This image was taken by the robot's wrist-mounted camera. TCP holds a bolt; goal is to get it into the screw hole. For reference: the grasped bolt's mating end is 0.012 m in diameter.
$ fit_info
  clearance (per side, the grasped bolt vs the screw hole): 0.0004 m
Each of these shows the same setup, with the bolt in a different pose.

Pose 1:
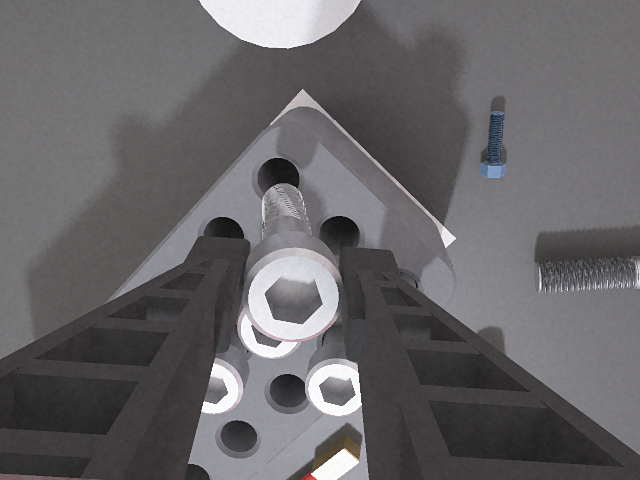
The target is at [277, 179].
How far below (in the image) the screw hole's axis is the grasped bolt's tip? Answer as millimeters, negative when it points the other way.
4.0
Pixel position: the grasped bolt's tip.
[283, 203]

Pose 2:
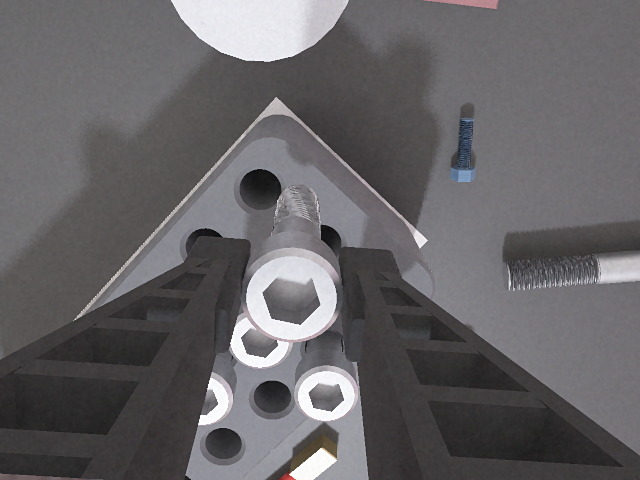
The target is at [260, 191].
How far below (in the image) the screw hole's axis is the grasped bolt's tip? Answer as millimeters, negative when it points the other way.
0.5
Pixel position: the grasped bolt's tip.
[298, 204]

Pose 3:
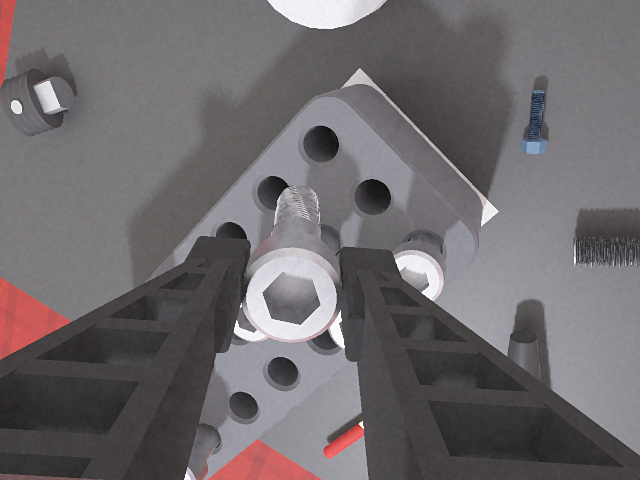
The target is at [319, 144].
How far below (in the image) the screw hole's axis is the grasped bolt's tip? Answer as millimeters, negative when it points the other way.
9.9
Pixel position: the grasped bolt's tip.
[298, 204]

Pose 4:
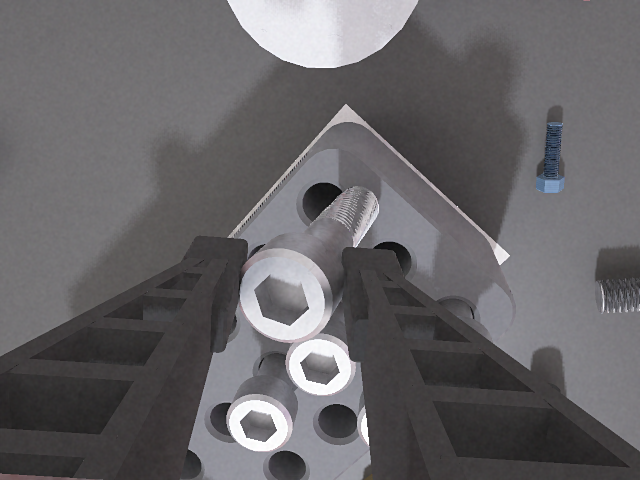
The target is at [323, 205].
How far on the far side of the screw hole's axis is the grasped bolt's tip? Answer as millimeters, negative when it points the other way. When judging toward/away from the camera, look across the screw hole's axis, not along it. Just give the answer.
-3.8
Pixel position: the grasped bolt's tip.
[358, 205]

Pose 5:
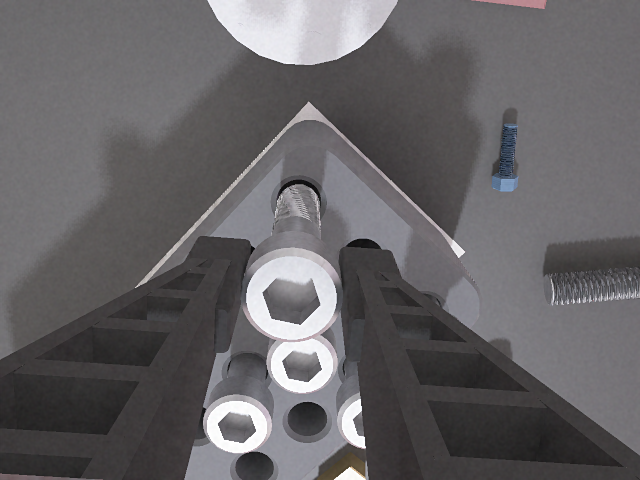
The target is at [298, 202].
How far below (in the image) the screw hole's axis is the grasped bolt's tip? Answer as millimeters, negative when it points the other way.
0.0
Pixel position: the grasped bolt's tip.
[298, 204]

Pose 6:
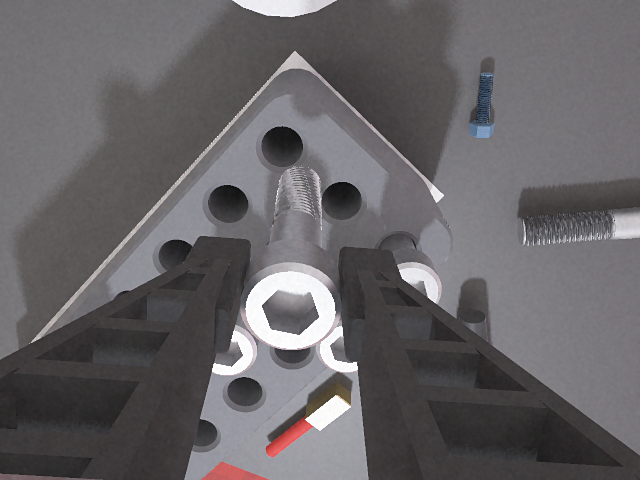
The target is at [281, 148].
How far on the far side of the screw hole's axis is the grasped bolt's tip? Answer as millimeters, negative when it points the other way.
4.4
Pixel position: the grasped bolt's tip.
[300, 184]

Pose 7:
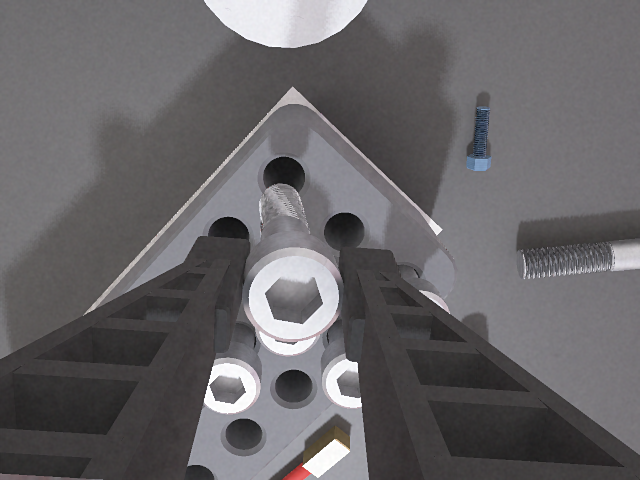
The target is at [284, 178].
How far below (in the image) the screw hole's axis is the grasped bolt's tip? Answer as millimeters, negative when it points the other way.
3.9
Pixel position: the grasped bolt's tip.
[280, 203]

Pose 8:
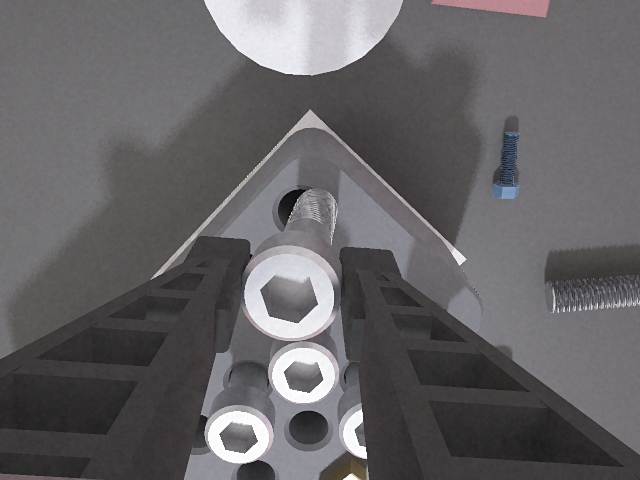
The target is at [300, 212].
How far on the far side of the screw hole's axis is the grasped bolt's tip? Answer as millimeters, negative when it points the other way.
-1.6
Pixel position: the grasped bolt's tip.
[316, 207]
